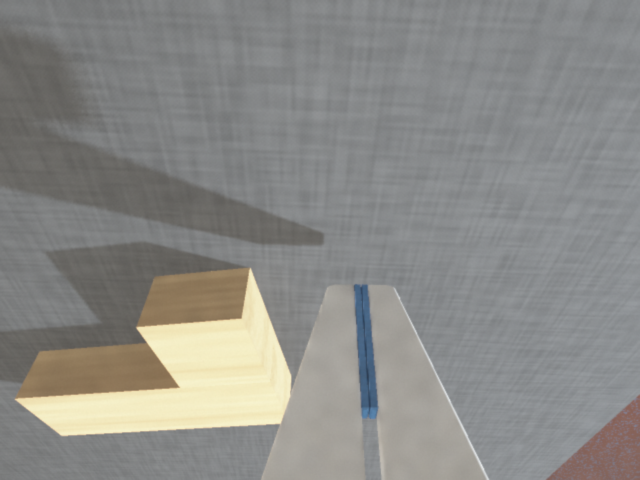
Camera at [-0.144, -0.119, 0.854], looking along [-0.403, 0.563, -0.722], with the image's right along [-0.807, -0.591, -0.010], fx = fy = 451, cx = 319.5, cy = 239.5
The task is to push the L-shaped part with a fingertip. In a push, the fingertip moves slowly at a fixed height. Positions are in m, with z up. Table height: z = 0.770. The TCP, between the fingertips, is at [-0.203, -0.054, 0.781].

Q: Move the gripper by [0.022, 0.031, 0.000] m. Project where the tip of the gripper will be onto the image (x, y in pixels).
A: [221, 317]

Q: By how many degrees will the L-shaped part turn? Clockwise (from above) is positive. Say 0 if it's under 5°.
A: -14

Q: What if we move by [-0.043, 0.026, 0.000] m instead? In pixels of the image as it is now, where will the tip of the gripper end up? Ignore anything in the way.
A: [412, 383]

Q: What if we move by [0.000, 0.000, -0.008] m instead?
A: [359, 266]
